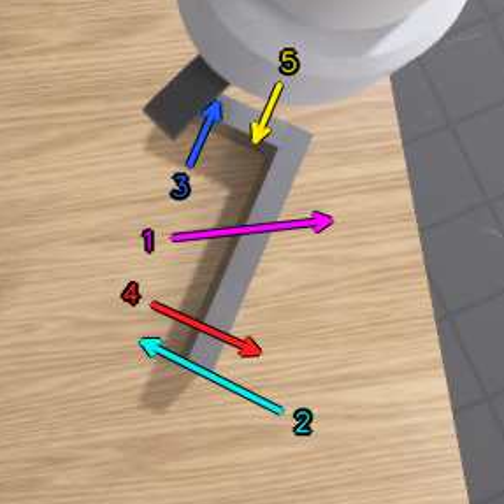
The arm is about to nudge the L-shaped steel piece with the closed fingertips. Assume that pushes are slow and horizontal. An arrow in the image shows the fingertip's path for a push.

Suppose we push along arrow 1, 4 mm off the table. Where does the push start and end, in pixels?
From (173, 237) to (329, 220)

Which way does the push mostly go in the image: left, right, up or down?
right

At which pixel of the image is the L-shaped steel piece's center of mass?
(240, 214)

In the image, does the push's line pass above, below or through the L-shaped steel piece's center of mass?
Below it

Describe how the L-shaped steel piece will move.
It slides, and turns counterclockwise by about 35° (seen from above).
